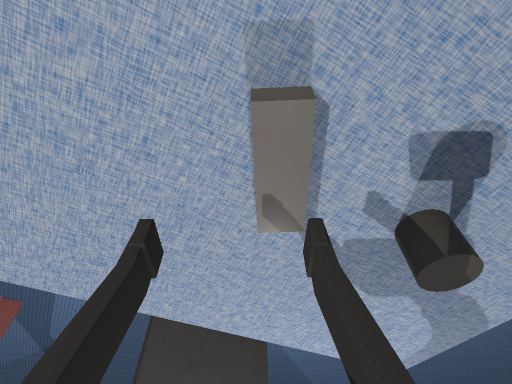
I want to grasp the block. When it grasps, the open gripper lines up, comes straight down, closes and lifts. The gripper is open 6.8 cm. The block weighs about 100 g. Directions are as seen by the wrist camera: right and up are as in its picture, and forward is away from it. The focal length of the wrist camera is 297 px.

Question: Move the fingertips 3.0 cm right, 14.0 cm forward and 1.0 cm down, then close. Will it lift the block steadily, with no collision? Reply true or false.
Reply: true

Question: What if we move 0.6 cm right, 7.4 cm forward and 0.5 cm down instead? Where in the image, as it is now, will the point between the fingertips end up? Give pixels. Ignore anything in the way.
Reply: [249, 228]

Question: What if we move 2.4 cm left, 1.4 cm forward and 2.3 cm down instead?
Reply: [187, 276]

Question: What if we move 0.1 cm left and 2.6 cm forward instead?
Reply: [233, 229]

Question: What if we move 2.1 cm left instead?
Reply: [188, 236]

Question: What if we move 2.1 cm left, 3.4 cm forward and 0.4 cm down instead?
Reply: [200, 234]

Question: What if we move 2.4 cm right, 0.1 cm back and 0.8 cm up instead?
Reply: [283, 219]

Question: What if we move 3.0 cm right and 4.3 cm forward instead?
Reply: [286, 225]

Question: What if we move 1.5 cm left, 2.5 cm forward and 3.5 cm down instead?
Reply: [209, 292]
